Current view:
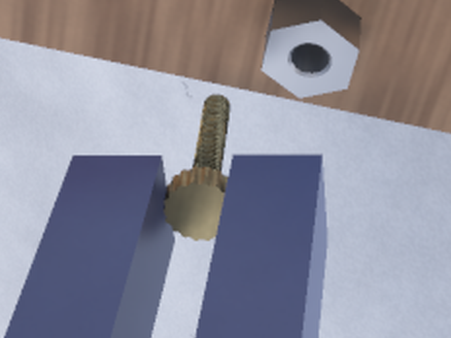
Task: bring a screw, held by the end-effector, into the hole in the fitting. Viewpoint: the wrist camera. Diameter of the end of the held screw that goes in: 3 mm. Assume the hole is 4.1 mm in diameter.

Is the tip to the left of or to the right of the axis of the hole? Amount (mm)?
9.3 mm left
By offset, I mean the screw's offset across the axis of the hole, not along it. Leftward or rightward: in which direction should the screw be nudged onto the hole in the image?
Rightward
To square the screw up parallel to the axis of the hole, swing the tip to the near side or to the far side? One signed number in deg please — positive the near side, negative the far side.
7.9
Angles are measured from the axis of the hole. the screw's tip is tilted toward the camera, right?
no
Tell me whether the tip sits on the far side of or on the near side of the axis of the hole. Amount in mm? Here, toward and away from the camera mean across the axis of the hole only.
5.7 mm to the far side
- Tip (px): (217, 104)
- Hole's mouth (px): (309, 60)
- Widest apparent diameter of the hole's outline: 38 px
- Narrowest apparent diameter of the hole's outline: 30 px
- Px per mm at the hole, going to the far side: 7.2
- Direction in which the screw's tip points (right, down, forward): [-0.03, -0.62, 0.79]
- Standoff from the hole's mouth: 2.9 mm
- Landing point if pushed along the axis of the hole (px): (220, 87)
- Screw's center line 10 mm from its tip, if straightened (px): (206, 167)
